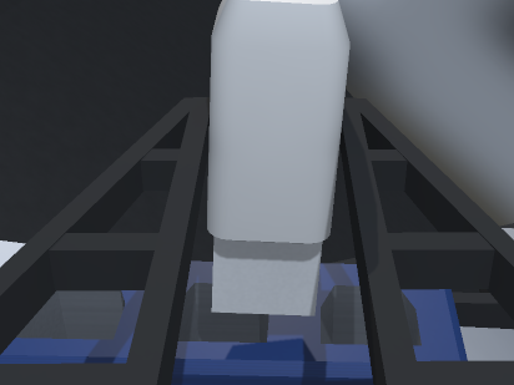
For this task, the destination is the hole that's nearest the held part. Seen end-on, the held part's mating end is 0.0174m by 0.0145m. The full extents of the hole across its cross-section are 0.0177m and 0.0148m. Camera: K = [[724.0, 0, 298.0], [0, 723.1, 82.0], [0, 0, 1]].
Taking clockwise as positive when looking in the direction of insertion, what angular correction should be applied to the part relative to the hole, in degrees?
3°
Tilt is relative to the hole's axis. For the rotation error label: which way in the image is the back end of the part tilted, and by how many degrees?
Right, 4°
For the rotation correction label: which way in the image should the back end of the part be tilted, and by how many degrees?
Left, 4°
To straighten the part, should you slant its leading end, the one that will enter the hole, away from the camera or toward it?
away
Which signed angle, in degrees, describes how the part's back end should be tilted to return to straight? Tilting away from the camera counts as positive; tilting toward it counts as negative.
-3°
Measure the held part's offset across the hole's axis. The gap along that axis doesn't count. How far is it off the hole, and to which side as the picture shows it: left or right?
7.9 mm to the right
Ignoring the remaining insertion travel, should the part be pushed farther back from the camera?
Yes.
